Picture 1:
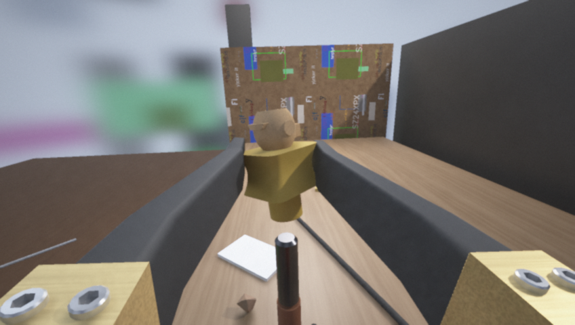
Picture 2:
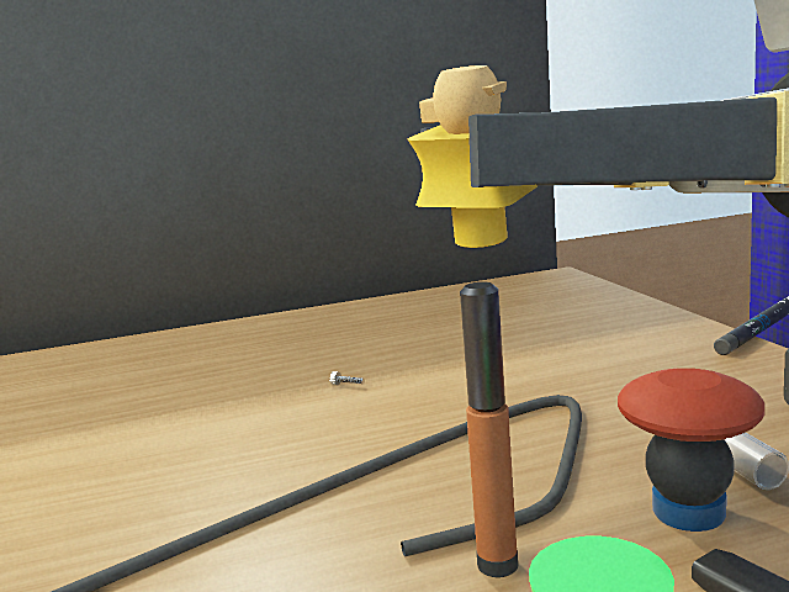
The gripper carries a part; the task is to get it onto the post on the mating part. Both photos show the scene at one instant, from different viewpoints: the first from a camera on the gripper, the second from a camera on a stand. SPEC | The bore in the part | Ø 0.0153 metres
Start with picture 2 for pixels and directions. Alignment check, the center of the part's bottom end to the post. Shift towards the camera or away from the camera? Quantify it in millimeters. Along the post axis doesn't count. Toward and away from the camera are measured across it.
towards, 2 mm
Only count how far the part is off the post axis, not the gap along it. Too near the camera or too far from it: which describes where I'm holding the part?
Too far from it.
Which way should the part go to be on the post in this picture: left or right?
left
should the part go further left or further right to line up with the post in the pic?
further left
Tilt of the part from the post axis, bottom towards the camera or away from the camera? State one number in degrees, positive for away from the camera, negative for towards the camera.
6
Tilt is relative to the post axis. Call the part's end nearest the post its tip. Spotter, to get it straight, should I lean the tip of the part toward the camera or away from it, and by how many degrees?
Toward the camera, 6°
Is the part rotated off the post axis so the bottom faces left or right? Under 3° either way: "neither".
neither
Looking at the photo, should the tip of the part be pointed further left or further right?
It should be pointed further left.
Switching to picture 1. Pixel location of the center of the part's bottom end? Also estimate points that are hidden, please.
(286, 214)
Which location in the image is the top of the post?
(286, 237)
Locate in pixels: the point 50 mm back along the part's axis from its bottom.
(274, 128)
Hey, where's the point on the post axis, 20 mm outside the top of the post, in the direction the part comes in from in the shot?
(284, 207)
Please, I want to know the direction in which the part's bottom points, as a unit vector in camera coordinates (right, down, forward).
[0.13, 0.97, 0.22]
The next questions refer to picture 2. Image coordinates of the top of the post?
(478, 285)
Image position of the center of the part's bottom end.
(481, 239)
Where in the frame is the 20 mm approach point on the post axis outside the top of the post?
(475, 231)
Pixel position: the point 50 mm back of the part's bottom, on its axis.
(466, 98)
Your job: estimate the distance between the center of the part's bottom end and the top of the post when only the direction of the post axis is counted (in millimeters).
17 mm
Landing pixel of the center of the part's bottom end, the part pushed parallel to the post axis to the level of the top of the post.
(484, 283)
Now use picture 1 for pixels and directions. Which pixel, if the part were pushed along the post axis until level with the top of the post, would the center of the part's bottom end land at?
(287, 239)
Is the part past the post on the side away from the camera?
No
